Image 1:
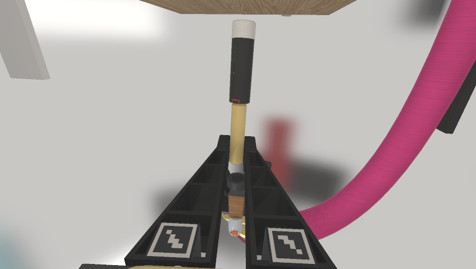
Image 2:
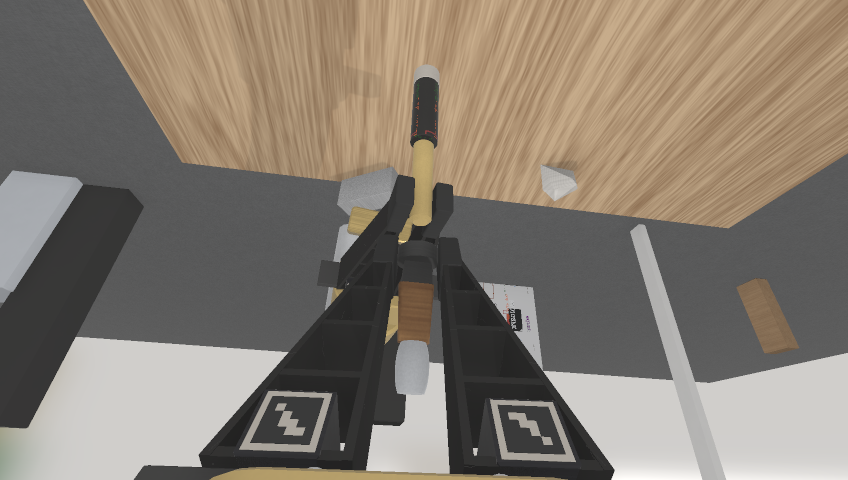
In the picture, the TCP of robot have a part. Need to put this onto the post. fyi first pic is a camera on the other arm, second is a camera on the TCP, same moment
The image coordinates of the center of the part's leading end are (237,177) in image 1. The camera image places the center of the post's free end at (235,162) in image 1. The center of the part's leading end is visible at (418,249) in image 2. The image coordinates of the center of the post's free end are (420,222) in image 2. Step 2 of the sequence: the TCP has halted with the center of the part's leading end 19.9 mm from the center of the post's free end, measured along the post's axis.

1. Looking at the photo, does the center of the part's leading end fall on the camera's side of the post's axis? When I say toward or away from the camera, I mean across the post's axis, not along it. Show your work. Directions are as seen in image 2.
Leading end at (418,249), post at (420,222)
Gap along the axis ≈ 19.9 mm
Pushed straight on, it lands at (419,214)
Its miss has a component of 7.9 px towards the camera
Scale that way ≈ 0.87 px/mm
Offset = 7.9 / 0.87 = 9.1 mm
=> yes
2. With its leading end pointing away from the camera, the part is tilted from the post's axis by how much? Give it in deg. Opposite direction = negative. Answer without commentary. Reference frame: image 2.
2
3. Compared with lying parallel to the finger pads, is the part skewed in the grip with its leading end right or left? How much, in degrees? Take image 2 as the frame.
0°
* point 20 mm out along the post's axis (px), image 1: (234,182)
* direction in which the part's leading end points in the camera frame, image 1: [0.04, -0.94, -0.34]
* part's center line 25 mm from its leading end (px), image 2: (415,296)
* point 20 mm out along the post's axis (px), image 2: (418,256)
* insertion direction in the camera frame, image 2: [0.04, -0.91, 0.42]
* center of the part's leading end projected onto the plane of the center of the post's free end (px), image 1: (238,159)
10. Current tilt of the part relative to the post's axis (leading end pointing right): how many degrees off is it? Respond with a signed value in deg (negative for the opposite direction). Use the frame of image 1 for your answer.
-1
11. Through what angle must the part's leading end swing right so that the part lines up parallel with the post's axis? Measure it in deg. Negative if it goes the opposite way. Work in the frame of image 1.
1
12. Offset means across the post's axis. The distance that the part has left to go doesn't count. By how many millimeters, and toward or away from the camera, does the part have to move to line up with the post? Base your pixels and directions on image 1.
8.7 mm toward the camera.
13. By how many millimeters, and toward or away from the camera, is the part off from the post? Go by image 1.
8.7 mm away from the camera.
